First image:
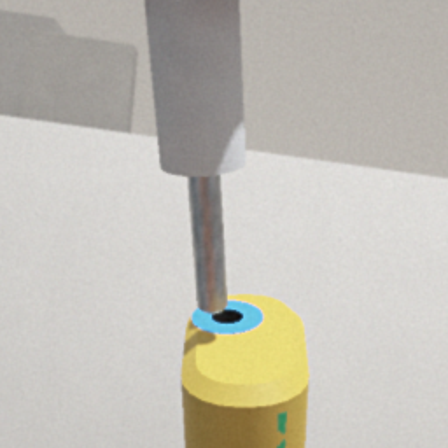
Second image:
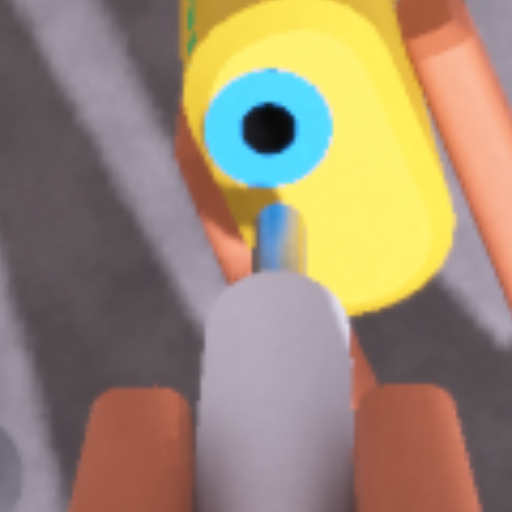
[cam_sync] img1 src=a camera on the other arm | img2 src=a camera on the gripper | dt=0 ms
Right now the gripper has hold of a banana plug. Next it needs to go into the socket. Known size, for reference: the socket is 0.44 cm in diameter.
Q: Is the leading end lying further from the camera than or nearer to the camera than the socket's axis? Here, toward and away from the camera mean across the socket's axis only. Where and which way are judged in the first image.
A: nearer
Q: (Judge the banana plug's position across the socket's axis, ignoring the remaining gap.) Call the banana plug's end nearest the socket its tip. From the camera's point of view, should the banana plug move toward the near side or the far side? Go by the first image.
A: Toward the far side.
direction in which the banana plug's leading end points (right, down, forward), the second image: [0.01, -0.52, 0.86]
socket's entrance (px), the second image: (268, 129)
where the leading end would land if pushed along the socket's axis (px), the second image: (277, 200)
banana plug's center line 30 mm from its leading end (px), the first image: (195, 49)
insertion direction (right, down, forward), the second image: [-0.05, -0.55, 0.84]
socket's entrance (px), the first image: (227, 316)
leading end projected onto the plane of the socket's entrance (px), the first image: (213, 337)
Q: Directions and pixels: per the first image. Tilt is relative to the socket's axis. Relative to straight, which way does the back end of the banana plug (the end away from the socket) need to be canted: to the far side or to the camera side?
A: Camera side
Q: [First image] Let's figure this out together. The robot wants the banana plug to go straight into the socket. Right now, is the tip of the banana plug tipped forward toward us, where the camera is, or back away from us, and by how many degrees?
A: Forward toward us, 3 degrees.
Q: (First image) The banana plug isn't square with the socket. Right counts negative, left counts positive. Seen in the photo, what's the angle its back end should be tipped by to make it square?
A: -2°
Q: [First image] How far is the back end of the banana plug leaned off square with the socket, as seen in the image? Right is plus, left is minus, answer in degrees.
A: -2°
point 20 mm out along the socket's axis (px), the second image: (281, 251)
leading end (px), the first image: (212, 309)
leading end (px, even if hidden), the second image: (280, 224)
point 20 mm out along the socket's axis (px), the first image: (225, 168)
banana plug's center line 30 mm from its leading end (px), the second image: (275, 423)
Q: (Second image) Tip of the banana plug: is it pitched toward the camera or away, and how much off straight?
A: Away, 2°
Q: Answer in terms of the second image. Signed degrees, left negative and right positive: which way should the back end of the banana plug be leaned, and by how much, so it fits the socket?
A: +3°
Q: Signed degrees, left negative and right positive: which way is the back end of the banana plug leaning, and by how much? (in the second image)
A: -3°
